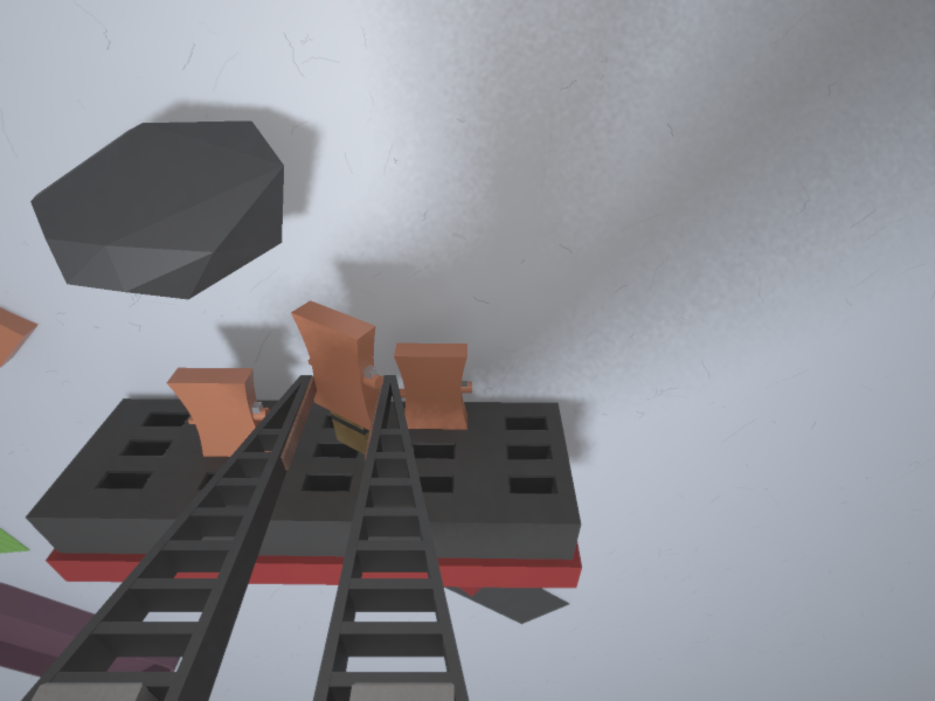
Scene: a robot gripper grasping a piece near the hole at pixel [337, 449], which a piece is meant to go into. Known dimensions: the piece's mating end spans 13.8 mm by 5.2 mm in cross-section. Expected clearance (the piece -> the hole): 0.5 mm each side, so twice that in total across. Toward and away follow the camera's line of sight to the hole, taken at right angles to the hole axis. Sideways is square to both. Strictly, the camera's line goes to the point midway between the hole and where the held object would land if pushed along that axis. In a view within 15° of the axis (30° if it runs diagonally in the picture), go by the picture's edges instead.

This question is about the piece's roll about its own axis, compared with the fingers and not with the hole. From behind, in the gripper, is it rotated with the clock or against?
with
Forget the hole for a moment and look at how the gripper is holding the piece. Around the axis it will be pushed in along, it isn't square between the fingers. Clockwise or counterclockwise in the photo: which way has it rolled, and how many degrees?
clockwise, 32 degrees
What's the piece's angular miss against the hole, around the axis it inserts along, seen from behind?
31 degrees clockwise
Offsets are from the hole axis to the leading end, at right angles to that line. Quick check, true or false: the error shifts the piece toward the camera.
True
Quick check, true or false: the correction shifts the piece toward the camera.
False
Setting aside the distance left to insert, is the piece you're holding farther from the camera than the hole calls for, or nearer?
Nearer
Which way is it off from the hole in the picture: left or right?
Right
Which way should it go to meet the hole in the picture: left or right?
Left
